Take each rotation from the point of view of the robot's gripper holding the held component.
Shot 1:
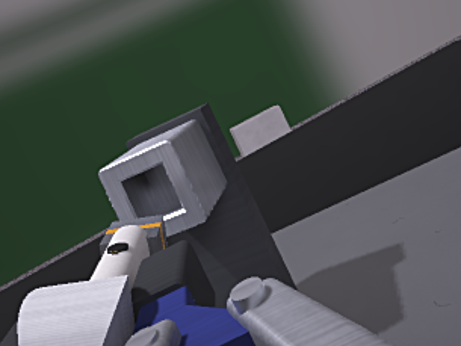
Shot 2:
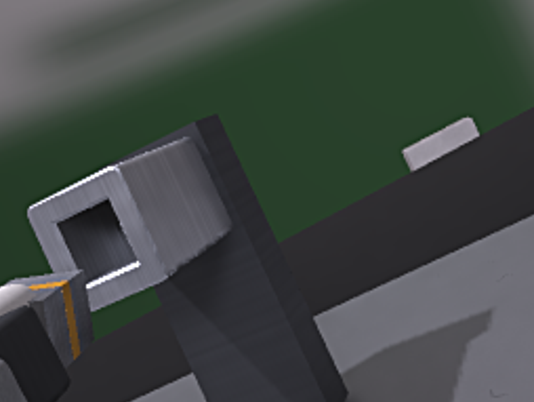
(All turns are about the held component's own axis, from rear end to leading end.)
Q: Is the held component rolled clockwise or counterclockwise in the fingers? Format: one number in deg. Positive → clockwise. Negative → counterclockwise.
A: 18
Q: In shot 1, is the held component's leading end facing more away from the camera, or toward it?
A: Away
